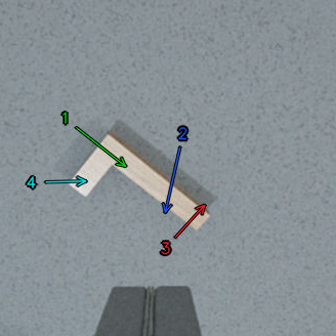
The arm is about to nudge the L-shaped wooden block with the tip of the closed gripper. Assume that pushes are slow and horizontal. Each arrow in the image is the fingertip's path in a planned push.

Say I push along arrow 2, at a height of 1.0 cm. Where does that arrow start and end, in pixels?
From (180, 147) to (165, 212)

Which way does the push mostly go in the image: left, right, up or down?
down

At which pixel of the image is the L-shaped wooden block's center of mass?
(138, 178)

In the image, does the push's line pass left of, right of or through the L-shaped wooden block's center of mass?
Right of it

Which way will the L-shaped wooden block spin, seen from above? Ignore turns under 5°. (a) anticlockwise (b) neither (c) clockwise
c
